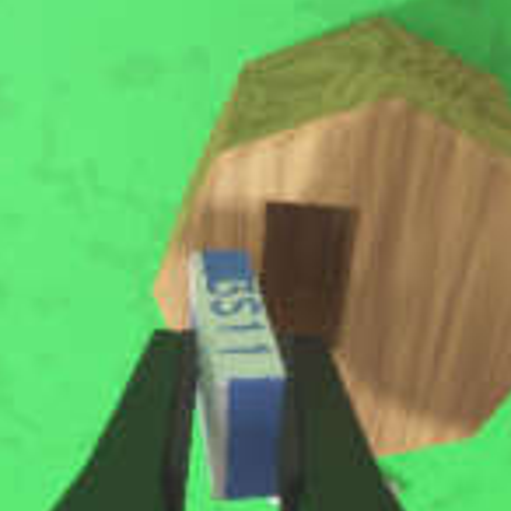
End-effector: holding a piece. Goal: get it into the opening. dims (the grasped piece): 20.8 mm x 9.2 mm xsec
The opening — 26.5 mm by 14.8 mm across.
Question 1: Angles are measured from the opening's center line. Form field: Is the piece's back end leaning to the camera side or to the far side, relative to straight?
The back end leans 2° to the camera side.
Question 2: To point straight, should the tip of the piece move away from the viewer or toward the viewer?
toward
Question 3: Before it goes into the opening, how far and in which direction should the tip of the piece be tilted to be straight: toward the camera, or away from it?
2° toward the camera
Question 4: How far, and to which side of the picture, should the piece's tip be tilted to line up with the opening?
12° to the right
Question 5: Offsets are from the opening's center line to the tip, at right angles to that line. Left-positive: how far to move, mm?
-14 mm
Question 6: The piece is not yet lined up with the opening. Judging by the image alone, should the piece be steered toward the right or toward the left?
Toward the right
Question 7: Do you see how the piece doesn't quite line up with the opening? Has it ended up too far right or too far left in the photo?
It's ended up too far left.
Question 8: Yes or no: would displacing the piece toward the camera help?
Yes
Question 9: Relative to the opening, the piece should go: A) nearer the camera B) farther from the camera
A
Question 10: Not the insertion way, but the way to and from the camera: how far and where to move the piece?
6 mm closer to the camera
